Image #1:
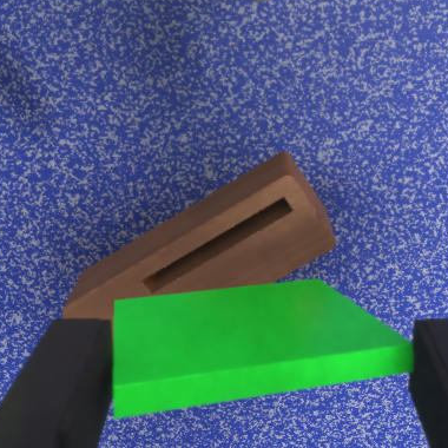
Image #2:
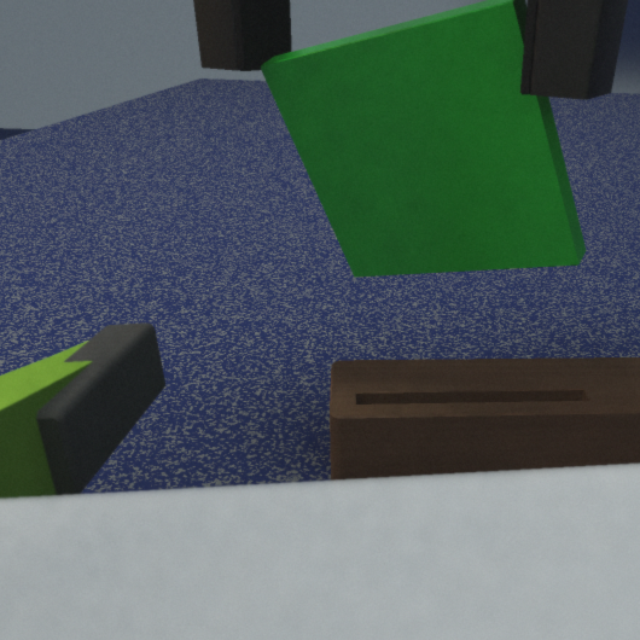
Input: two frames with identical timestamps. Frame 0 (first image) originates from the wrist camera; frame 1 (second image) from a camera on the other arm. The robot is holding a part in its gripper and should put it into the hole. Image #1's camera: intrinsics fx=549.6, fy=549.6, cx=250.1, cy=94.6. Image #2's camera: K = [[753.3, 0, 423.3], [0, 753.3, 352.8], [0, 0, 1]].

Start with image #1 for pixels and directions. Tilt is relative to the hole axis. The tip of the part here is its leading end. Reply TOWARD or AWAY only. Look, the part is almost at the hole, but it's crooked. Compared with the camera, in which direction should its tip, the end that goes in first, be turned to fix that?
TOWARD

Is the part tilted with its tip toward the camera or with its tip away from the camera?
It's tilted 20° with its tip away from the camera.

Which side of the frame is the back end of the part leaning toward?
Right

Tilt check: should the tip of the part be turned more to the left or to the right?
right

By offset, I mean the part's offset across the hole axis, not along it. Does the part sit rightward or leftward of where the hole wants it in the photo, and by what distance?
Rightward, 3 mm

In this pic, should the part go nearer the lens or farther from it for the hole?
Farther

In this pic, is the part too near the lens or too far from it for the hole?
Too near

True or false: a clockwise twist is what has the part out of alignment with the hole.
True

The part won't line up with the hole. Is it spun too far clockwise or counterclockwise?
It's spun 33° too far clockwise.

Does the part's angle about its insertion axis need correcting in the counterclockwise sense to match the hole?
Yes.
